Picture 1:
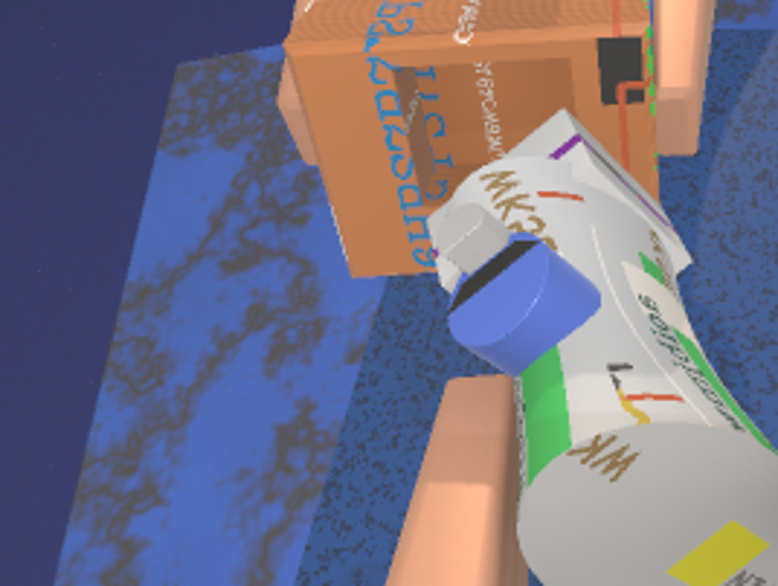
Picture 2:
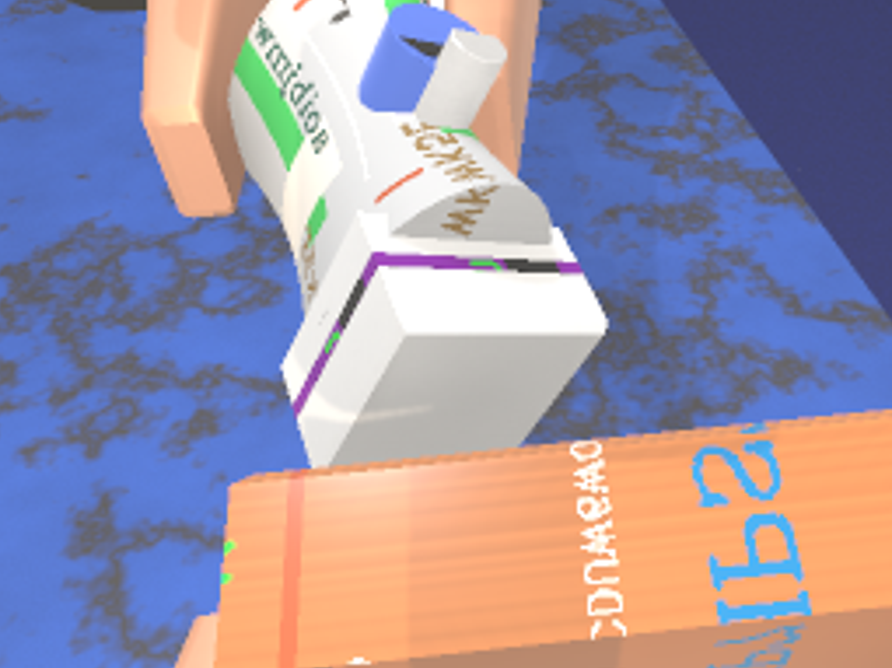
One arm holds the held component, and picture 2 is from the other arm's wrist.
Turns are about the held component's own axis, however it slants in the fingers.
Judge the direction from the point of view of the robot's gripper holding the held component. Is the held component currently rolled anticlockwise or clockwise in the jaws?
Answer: anticlockwise
